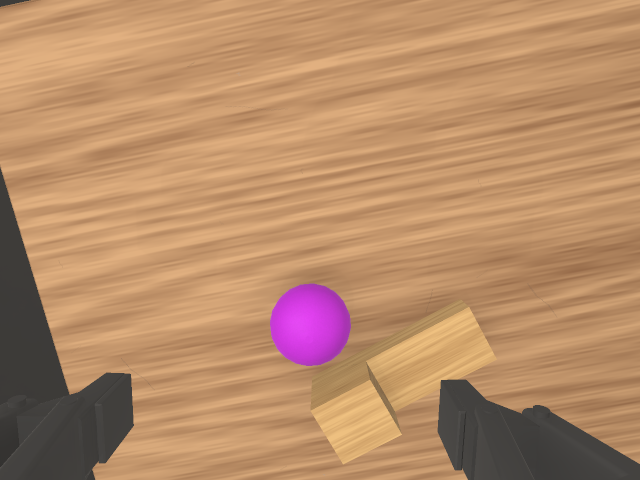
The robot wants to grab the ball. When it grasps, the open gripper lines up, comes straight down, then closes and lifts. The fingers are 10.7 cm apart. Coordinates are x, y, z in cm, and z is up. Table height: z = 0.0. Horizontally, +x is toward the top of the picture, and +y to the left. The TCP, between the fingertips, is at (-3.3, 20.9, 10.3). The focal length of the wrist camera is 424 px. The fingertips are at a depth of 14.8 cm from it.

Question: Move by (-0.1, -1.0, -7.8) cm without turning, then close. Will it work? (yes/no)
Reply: yes

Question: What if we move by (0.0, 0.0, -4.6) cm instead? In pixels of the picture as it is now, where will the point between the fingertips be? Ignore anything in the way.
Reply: (294, 349)

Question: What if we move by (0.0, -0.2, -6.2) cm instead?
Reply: (301, 335)
